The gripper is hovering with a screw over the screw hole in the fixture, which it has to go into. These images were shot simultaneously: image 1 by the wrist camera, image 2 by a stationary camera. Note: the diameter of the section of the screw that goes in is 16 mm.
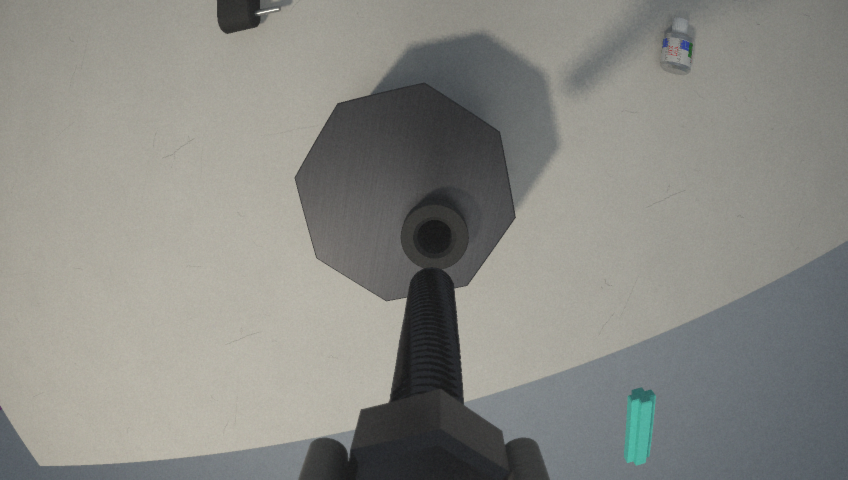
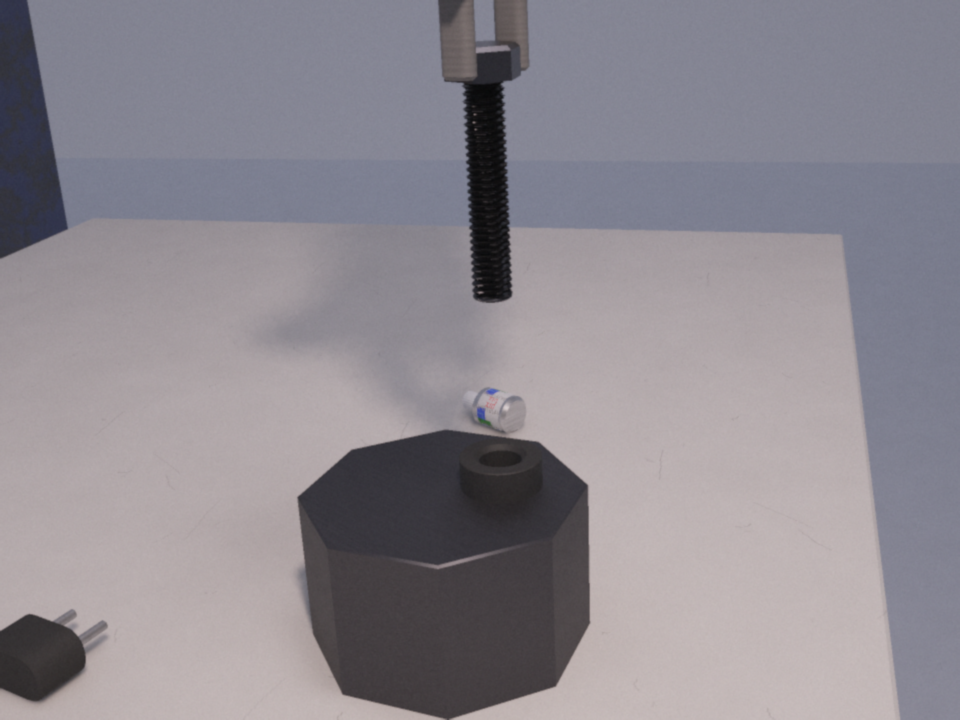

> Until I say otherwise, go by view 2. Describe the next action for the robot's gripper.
It's lined up and straight, so slide it straight in.
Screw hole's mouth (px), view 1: (434, 238)
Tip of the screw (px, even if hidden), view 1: (431, 287)
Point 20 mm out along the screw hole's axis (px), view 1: (434, 249)
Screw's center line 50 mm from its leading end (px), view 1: (428, 360)
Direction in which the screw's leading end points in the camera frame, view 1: [0.03, -0.26, 0.97]
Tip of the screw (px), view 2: (492, 297)
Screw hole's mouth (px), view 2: (500, 455)
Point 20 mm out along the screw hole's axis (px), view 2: (498, 410)
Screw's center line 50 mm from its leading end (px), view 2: (486, 168)
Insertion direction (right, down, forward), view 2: [0.05, 0.93, 0.35]
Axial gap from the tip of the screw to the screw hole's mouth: 68.1 mm
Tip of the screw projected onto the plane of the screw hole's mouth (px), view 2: (499, 455)
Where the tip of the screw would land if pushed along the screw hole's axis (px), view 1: (433, 238)
